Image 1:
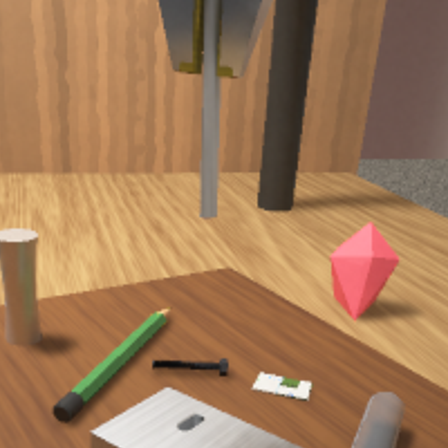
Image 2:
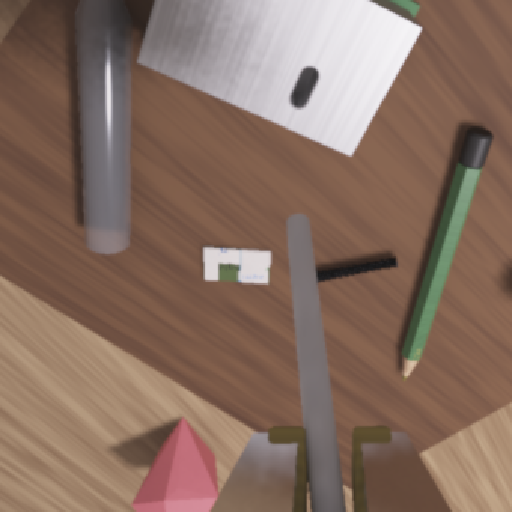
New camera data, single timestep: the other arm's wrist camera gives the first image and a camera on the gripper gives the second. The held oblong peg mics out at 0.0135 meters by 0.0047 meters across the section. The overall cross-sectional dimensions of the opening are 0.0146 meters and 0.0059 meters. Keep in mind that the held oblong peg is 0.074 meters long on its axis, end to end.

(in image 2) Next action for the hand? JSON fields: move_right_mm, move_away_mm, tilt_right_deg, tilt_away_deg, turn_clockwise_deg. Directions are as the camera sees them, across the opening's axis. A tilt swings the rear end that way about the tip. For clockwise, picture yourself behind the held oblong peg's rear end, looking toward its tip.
{"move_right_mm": 1.3, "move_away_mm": -3.1, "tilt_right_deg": -5, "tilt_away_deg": -12, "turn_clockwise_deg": 27}
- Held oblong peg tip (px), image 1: (208, 217)
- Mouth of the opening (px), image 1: (191, 421)
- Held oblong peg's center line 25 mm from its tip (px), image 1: (210, 143)
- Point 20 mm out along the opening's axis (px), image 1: (193, 380)
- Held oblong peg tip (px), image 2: (298, 236)
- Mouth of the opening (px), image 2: (304, 88)
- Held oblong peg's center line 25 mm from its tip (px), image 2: (308, 333)
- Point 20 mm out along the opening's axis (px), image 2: (304, 109)
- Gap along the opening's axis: 86.3 mm
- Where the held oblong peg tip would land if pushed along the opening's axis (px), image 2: (300, 97)
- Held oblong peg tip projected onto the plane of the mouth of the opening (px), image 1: (196, 418)
